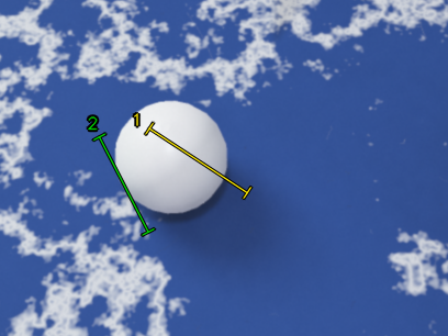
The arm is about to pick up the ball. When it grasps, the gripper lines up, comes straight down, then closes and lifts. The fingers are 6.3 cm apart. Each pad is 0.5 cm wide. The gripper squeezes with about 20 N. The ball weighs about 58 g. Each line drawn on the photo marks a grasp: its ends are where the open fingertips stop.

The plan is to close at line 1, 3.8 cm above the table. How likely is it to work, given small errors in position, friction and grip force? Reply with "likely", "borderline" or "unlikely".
unlikely
